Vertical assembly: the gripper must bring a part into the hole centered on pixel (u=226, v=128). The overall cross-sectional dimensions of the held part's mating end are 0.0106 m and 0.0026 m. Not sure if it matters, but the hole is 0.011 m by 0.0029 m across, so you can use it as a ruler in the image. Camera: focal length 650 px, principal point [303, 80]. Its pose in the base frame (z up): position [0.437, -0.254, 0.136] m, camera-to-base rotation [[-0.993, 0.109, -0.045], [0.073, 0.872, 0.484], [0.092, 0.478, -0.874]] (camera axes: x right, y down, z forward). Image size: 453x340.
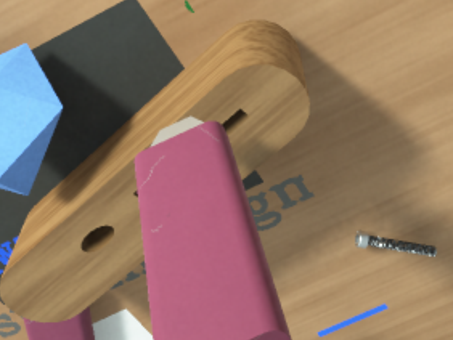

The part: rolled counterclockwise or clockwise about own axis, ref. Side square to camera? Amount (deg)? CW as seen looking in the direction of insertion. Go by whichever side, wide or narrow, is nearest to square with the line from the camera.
15.6° counterclockwise

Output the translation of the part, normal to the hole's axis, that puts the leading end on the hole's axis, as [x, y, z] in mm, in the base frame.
[-8.3, 7.2, 0.0]

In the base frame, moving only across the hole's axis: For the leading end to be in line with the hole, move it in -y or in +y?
+y

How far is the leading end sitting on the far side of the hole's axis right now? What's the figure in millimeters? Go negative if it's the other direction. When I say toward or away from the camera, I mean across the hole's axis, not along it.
-5.3

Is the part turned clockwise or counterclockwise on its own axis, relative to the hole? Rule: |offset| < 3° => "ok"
clockwise

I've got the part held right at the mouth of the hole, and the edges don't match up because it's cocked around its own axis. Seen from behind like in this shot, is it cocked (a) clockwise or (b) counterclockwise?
a

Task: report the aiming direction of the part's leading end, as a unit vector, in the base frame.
[0.18, -0.07, -0.98]

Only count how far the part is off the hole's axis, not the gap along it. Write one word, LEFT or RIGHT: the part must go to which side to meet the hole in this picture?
RIGHT

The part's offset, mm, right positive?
-9.6 mm

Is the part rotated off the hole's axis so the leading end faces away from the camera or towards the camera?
towards

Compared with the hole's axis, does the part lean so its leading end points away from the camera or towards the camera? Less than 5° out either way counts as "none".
none

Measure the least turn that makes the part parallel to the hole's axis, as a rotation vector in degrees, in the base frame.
[4, 10, 0]

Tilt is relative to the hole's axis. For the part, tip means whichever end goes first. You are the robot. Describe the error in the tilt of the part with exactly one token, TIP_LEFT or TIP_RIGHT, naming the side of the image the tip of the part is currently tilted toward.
TIP_LEFT

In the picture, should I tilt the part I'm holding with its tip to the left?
No
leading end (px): [177, 125]
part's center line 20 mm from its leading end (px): [191, 195]
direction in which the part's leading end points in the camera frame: [-0.28, -0.51, 0.81]
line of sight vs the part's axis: 35.5°

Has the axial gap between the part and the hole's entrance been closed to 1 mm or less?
no
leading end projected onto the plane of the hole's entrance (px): [180, 103]
